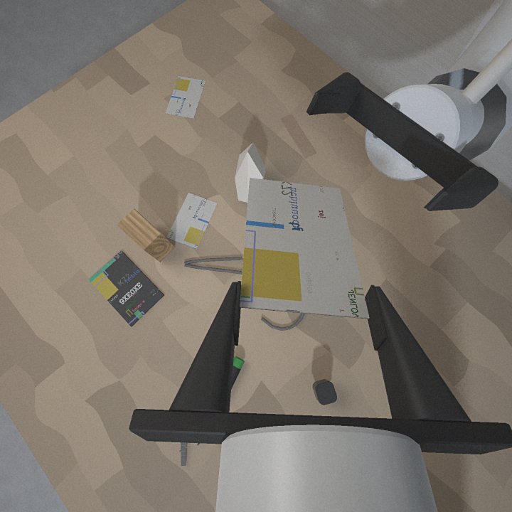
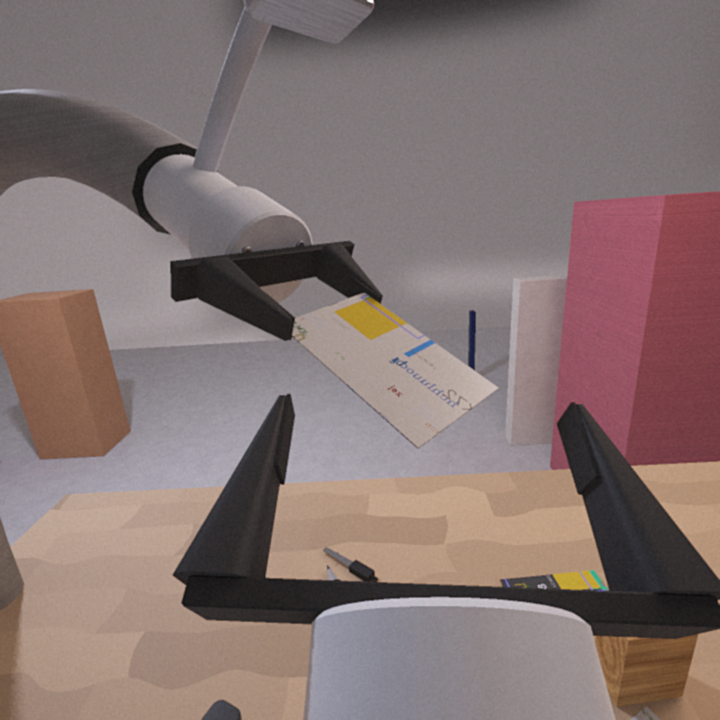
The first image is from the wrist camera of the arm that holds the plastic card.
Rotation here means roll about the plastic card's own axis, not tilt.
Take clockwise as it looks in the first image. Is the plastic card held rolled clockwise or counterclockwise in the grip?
Clockwise
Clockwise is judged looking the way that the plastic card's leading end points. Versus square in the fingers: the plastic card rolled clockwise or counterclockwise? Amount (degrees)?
Clockwise, 7 degrees
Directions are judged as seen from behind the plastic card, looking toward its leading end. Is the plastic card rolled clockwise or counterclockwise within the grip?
Clockwise
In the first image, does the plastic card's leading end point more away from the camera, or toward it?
Away
